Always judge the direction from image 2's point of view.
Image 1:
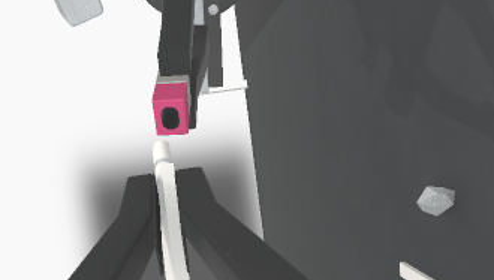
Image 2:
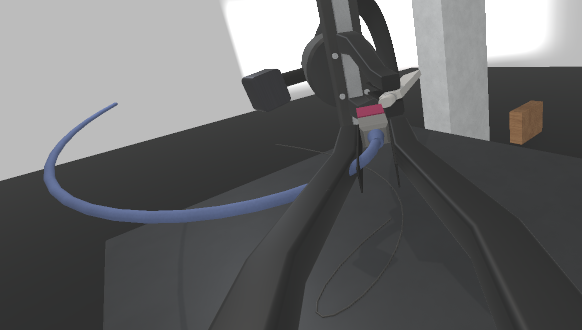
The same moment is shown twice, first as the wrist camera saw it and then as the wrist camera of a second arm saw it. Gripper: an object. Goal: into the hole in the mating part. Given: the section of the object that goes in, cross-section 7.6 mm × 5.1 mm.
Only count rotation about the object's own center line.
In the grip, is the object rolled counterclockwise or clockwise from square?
Counterclockwise
